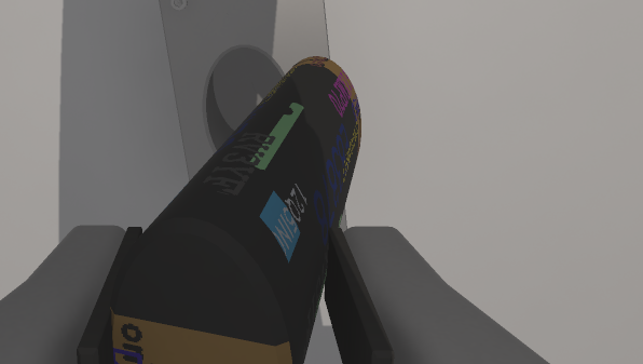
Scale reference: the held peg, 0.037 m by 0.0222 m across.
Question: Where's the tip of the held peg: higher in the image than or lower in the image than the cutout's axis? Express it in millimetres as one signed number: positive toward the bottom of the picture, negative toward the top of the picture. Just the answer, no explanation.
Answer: -2.9

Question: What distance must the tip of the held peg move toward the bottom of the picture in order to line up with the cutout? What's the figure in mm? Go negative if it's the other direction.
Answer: +2.9

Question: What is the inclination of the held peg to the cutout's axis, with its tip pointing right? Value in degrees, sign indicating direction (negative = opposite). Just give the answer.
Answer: +15.8

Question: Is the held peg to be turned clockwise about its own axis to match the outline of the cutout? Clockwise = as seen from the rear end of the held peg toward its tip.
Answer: no

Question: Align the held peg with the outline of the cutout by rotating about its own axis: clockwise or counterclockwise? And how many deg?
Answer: 7.9° counterclockwise

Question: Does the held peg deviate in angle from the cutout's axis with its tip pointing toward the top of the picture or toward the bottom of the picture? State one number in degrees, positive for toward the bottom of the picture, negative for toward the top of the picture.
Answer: -2.7
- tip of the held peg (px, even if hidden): [315, 128]
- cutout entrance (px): [249, 116]
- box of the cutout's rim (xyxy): [205, 48, 292, 180]
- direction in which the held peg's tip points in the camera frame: [0.31, -0.28, 0.91]
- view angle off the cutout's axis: 14.9°
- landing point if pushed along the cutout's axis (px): [306, 107]
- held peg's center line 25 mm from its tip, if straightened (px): [330, 162]
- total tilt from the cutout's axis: 16.0°
